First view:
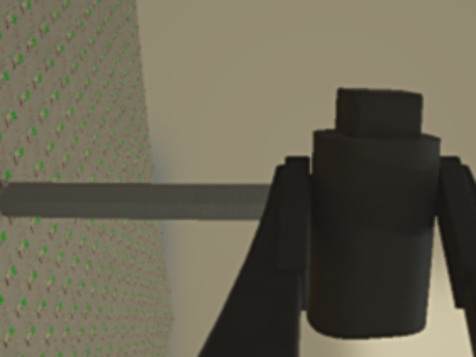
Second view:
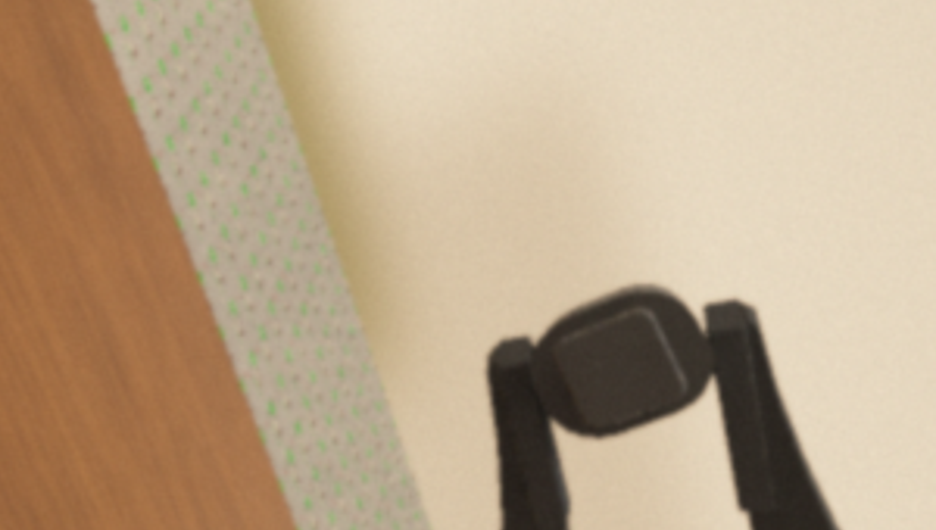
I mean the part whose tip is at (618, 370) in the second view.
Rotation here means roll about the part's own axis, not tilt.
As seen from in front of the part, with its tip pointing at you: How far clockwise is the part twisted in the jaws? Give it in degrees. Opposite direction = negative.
-14

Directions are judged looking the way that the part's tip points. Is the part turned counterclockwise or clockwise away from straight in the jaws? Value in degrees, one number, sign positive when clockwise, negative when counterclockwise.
+14
